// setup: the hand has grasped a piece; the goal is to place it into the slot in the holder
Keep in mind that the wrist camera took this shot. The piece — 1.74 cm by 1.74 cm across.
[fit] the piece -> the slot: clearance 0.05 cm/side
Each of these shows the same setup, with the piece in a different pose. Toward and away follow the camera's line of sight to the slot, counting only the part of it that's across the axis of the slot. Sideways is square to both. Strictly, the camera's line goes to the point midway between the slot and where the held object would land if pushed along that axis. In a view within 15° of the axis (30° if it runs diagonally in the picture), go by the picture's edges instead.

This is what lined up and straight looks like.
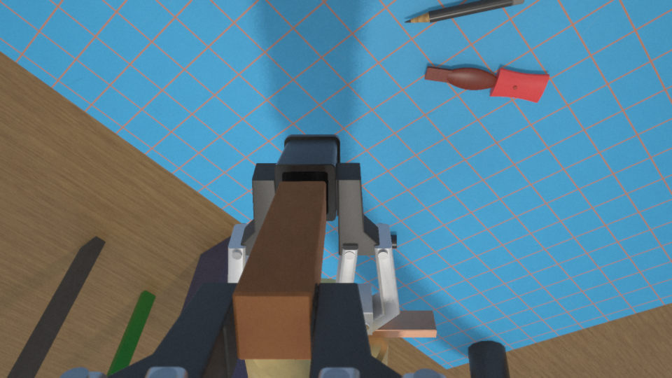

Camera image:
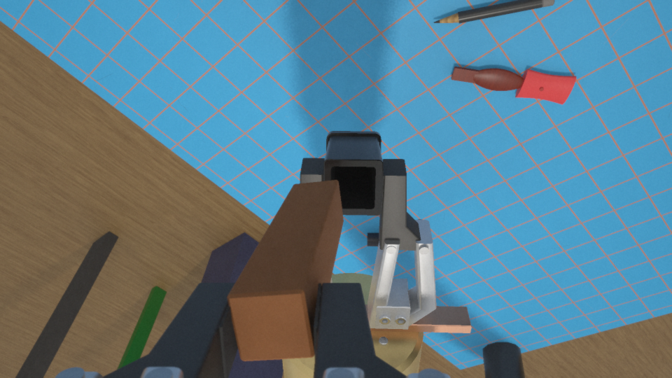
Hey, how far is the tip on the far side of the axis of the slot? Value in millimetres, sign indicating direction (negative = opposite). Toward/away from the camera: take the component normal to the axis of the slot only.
2.0
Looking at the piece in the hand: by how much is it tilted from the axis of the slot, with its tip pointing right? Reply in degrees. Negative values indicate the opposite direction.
3
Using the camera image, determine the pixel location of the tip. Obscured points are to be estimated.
(318, 203)
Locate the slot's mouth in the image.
(353, 188)
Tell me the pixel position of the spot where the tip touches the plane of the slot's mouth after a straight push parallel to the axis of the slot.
(321, 189)
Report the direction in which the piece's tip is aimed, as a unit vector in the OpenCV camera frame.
[0.09, -0.30, 0.95]

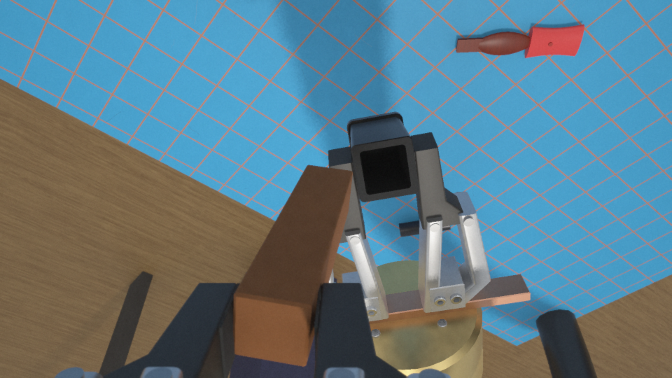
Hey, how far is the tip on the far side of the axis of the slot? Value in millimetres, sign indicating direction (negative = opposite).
1.4
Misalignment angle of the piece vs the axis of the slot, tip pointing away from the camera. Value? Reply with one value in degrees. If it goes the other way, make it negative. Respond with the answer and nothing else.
-4
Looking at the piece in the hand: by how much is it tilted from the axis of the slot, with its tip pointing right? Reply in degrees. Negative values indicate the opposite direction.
7
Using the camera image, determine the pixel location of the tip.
(327, 188)
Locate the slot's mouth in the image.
(385, 170)
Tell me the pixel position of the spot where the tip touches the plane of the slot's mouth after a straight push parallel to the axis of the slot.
(329, 178)
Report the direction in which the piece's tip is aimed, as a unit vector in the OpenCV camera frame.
[0.14, -0.38, 0.91]

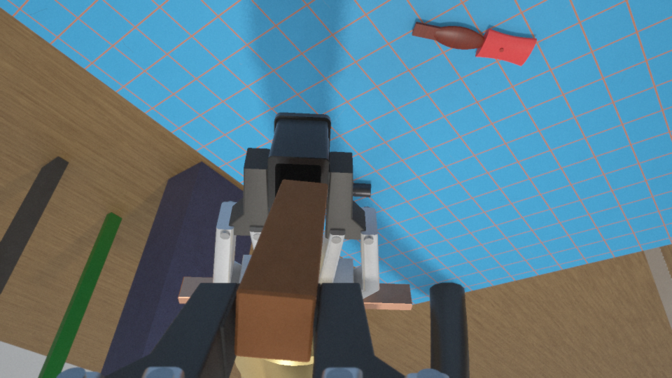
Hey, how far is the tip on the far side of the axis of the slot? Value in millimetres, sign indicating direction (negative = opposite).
0.9
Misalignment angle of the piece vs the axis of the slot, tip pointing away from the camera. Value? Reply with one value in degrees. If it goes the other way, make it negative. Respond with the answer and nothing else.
8
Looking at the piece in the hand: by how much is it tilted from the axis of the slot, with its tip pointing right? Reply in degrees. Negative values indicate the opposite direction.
3
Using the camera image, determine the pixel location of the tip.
(303, 202)
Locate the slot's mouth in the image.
(297, 185)
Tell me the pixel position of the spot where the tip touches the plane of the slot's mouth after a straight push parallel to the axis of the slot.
(304, 187)
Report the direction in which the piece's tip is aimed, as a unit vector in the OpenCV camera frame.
[0.02, -0.31, 0.95]

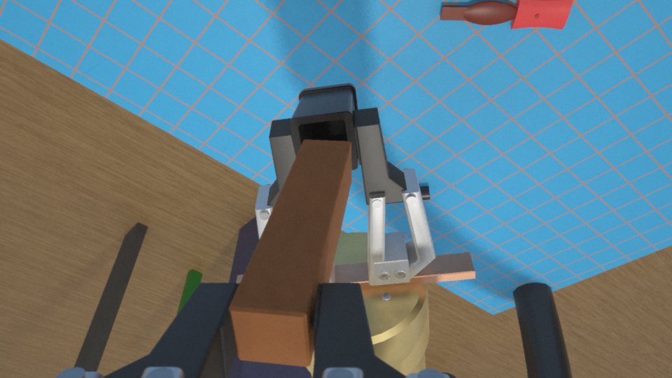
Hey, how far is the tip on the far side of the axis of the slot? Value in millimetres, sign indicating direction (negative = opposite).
0.9
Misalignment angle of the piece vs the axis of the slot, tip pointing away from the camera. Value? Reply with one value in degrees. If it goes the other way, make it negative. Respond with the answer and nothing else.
-11
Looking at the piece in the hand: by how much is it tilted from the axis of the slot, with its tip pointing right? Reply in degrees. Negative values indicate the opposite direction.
4
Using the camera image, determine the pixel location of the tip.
(328, 161)
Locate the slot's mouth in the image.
(324, 144)
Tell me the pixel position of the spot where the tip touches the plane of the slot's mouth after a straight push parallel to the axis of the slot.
(330, 147)
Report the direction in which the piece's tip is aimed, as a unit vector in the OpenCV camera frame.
[0.14, -0.52, 0.84]

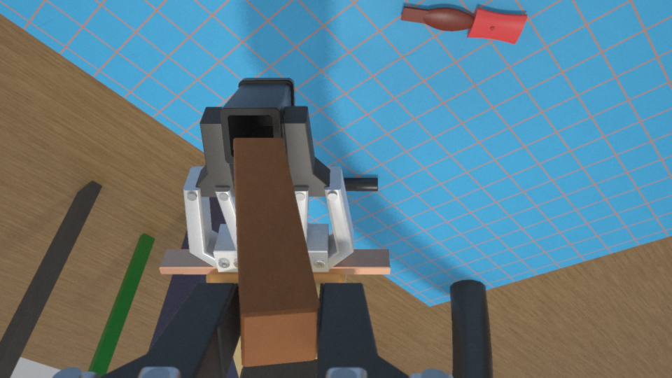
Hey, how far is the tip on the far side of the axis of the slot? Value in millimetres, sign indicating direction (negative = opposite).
-4.1
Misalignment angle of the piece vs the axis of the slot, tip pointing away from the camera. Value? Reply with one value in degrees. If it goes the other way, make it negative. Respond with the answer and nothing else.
-2
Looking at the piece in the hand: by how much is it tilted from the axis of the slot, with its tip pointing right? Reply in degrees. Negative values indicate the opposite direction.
-15
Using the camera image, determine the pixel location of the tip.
(258, 158)
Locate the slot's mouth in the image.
(251, 136)
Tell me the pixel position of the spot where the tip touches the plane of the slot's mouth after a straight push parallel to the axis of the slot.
(268, 134)
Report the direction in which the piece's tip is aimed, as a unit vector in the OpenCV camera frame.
[-0.19, -0.54, 0.82]

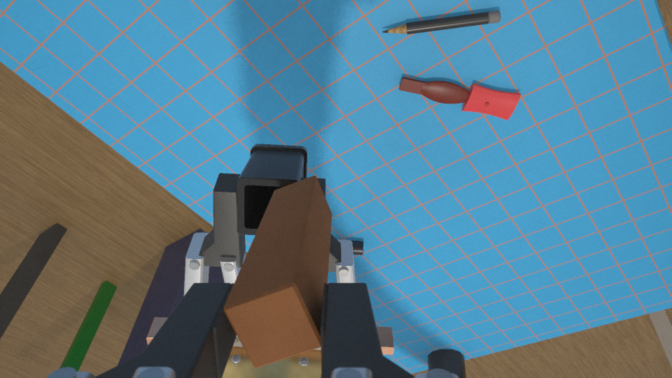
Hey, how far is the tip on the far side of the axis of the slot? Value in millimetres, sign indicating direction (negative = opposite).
-7.5
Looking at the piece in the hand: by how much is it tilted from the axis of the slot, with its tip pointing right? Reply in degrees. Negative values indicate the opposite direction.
2
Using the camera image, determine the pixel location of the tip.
(303, 202)
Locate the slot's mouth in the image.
(267, 208)
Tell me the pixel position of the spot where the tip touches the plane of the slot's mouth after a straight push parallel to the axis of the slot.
(303, 197)
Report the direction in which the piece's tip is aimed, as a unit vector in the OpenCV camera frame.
[0.02, -0.31, 0.95]

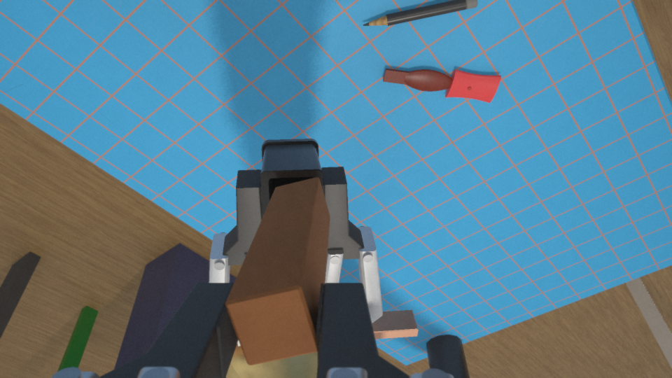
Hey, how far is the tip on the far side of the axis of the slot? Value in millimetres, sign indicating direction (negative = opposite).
-1.1
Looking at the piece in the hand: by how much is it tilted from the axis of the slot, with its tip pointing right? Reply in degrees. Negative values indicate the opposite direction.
7
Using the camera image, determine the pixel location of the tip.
(303, 202)
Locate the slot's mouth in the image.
(292, 199)
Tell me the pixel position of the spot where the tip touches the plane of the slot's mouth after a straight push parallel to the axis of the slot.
(302, 196)
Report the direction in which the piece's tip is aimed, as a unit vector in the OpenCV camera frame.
[0.02, -0.31, 0.95]
